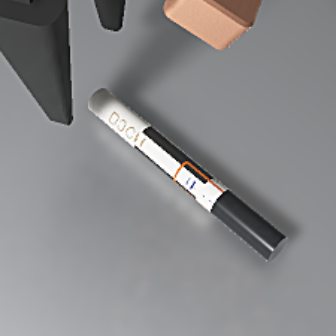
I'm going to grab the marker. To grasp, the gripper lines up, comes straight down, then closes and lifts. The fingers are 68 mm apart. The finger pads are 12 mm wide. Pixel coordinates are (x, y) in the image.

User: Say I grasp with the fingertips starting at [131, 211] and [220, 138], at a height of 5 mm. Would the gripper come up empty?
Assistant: No
